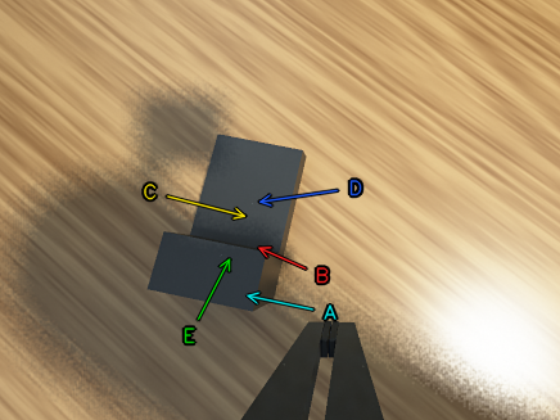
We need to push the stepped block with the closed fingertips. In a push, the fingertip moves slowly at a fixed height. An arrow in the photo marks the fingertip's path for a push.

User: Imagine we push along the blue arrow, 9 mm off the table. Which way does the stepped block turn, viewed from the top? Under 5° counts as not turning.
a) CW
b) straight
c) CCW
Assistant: c

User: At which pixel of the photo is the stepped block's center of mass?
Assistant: (235, 235)

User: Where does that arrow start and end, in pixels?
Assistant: From (337, 190) to (260, 201)
